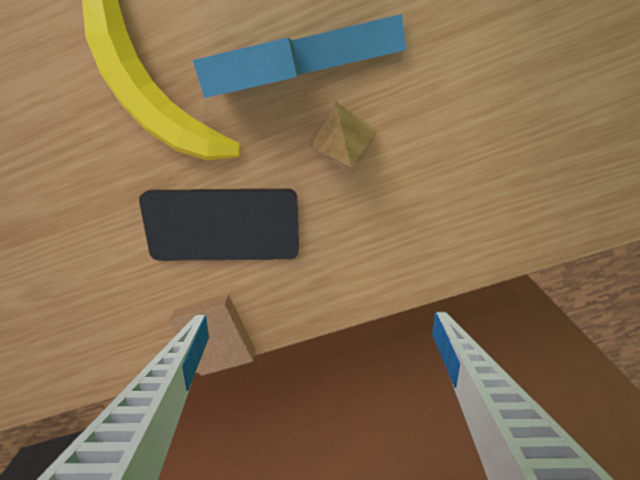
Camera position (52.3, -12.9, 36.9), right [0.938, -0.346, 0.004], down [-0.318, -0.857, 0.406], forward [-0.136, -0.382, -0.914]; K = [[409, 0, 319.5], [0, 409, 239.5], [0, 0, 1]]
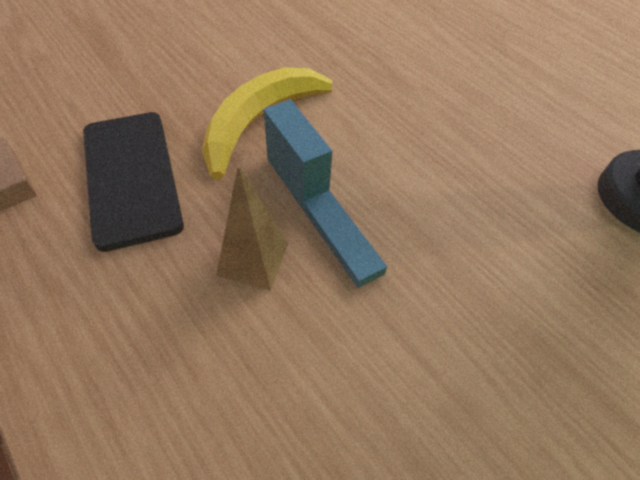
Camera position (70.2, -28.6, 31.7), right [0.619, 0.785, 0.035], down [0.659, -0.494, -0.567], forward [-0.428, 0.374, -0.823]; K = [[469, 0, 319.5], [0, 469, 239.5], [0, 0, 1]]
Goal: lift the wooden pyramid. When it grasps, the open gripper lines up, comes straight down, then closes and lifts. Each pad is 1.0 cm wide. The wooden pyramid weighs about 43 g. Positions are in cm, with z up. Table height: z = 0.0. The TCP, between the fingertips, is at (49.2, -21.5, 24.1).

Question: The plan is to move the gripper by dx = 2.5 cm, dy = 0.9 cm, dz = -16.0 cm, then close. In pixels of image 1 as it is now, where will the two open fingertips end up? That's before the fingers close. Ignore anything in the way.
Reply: (288, 172) and (406, 171)

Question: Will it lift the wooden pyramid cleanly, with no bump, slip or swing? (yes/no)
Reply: no

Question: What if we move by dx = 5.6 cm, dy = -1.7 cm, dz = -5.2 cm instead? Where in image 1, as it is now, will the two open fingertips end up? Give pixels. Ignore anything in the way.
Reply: (353, 256) and (527, 254)

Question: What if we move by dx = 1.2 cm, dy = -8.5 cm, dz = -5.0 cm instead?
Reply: (317, 385) and (468, 383)

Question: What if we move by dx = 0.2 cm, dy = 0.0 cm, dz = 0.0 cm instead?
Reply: (212, 324) and (438, 322)

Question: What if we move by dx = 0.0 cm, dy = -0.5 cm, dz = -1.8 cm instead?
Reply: (223, 309) and (425, 307)

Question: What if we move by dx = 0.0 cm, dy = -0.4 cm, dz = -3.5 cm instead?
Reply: (230, 287) and (415, 285)

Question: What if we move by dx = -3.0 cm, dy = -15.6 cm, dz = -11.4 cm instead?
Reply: (297, 405) and (406, 404)

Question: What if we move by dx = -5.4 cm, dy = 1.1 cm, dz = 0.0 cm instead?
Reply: (67, 343) and (289, 341)

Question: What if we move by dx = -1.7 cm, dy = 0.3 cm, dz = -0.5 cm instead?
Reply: (166, 324) and (384, 322)
